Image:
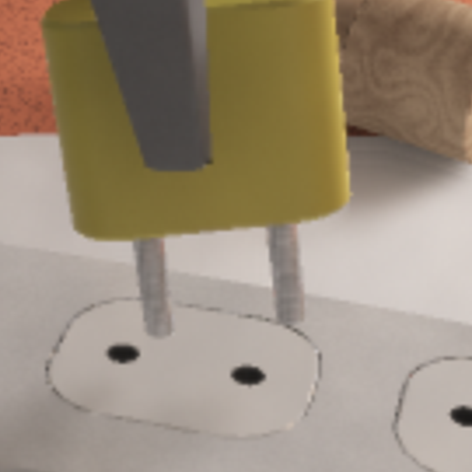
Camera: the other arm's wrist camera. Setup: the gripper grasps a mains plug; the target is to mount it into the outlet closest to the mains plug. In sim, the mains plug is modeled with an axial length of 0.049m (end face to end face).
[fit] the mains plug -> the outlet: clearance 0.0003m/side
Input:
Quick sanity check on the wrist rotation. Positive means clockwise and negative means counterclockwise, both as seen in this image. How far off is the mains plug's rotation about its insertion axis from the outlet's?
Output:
-12.6°
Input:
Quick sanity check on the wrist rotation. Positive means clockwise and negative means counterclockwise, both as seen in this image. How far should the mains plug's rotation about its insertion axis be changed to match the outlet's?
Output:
12.6°
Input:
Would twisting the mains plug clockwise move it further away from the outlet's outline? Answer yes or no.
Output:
No
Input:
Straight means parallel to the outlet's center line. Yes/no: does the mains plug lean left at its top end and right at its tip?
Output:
yes
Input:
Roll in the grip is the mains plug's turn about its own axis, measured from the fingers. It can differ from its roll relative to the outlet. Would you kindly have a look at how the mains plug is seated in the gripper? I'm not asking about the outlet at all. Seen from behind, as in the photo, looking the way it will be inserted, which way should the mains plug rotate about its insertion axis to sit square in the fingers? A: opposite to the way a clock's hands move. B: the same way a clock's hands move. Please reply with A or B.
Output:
B
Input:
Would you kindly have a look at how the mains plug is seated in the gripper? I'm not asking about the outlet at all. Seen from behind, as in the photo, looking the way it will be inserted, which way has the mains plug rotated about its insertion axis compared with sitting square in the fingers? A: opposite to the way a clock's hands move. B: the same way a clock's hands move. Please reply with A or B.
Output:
A
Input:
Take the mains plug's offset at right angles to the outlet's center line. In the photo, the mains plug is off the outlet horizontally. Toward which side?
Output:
The right side
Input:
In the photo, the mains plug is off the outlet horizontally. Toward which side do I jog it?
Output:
The left side
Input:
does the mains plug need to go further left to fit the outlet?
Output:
yes
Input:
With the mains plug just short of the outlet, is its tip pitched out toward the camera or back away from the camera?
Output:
Out toward the camera
